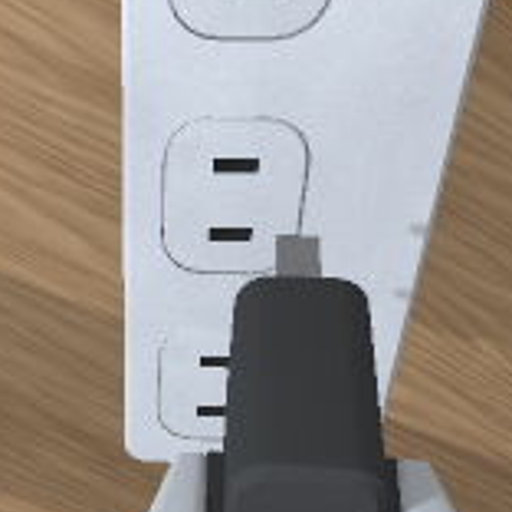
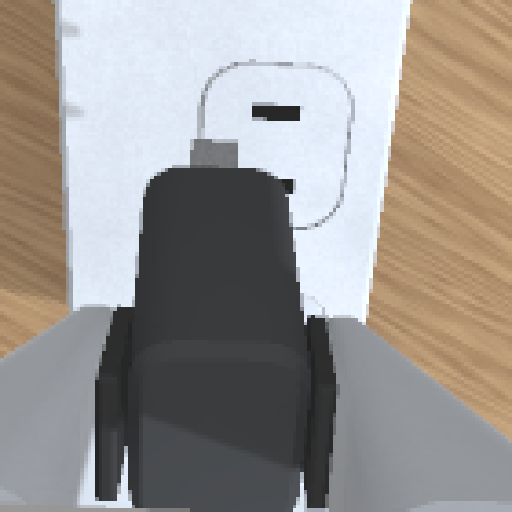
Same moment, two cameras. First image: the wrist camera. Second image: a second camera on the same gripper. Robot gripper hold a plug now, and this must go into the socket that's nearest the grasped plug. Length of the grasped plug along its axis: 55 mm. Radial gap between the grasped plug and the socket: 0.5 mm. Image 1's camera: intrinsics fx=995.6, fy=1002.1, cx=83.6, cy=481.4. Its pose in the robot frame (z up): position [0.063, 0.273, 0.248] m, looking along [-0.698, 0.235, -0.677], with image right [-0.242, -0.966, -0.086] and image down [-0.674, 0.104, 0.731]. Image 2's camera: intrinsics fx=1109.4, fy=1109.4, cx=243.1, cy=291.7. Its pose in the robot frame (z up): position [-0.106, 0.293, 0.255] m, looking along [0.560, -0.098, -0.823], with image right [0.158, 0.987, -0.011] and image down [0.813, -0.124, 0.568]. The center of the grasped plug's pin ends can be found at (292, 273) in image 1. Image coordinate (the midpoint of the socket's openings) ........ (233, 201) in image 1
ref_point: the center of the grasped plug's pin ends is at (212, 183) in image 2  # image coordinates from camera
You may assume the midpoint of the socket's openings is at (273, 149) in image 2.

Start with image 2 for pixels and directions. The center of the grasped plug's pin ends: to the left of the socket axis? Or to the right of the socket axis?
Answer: left

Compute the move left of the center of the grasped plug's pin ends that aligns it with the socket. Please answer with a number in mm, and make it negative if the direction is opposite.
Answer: -9.0
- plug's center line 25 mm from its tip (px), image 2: (214, 282)
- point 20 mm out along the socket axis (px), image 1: (235, 272)
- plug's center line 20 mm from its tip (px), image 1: (294, 356)
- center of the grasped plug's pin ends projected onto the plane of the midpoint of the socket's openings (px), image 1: (287, 215)
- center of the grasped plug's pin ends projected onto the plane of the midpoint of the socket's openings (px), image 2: (215, 132)

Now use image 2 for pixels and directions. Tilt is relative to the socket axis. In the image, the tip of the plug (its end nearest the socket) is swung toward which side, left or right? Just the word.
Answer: left
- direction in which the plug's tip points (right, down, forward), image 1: [0.13, -0.73, 0.67]

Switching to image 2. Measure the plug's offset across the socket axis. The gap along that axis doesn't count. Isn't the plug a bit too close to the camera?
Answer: Yes

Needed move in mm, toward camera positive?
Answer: -2.8 mm
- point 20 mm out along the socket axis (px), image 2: (275, 215)
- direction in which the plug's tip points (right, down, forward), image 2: [-0.03, -0.57, 0.82]
